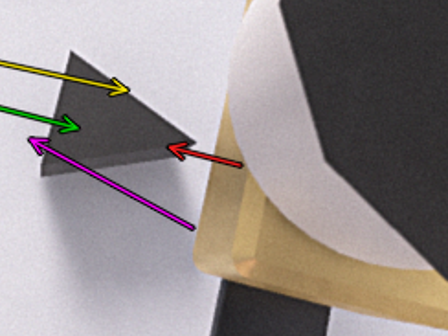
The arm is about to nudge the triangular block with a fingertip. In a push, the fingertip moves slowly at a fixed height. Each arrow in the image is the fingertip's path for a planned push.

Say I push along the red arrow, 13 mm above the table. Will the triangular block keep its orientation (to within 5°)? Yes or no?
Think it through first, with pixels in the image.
The push goes from [240, 165] to [169, 147].
In the image, it goes mostly left.
The center of mass is at [98, 128].
The push's line passes through the center of mass.
Pushing left, through the center of mass, slides it with almost no turn.
Answer: Yes
